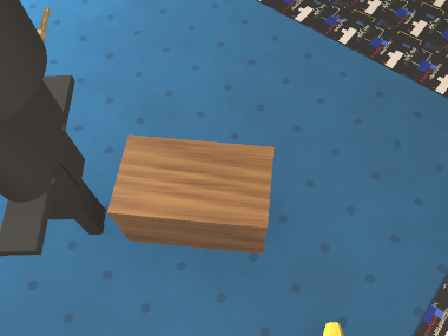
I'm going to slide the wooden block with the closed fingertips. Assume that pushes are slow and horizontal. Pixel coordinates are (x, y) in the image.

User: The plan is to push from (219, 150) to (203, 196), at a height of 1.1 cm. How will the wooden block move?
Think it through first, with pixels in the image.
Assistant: In the image, it goes mostly down.
The center of mass is at (197, 196). Projected to the push's height, it's at (199, 205).
The push's line passes through the center of mass.
Pushing down, through the center of mass, slides it with almost no turn.
Answer: It slides along with almost no turn.
